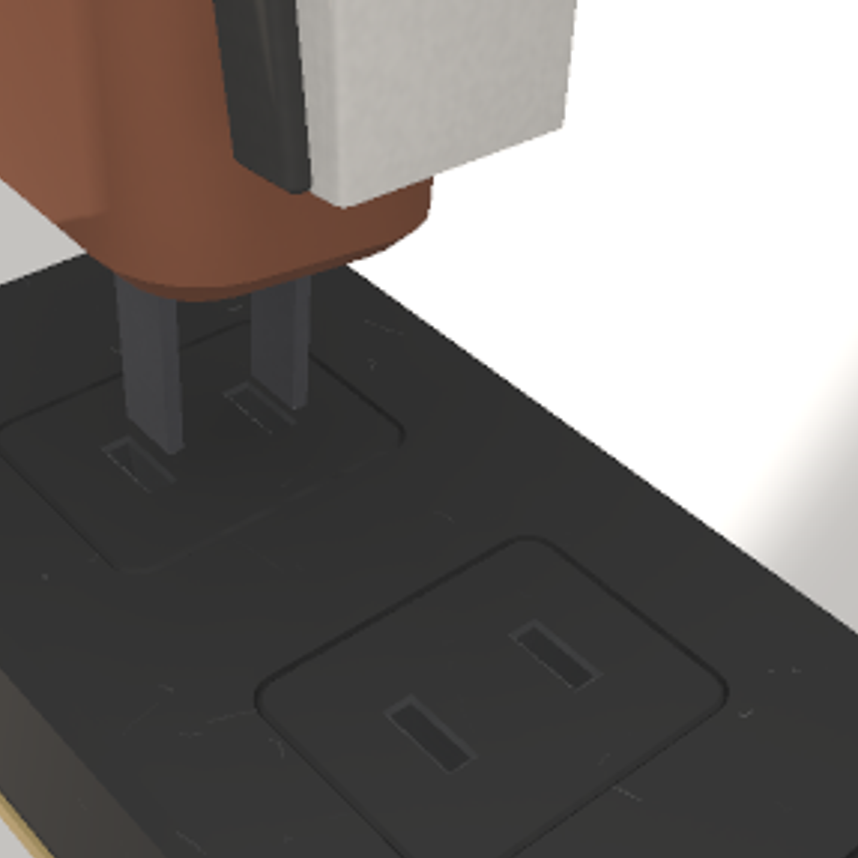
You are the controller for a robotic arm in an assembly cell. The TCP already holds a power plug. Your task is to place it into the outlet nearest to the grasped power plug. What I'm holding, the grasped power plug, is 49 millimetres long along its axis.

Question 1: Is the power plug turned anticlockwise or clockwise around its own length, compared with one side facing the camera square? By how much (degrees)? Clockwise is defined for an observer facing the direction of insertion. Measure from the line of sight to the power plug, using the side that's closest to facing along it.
33° anticlockwise
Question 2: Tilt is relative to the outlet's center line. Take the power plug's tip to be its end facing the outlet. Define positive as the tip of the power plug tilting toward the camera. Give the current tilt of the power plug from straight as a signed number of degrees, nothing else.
3
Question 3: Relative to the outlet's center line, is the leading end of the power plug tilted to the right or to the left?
Left
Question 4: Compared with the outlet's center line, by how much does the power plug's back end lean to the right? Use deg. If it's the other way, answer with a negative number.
5
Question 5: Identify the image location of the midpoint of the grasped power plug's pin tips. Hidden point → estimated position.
(218, 413)
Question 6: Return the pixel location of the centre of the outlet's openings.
(200, 435)
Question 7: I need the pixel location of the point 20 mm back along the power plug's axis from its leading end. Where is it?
(212, 183)
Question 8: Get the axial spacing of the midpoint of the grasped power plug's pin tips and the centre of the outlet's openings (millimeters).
2.1
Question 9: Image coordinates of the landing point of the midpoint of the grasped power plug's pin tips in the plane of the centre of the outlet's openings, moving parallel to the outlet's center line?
(221, 433)
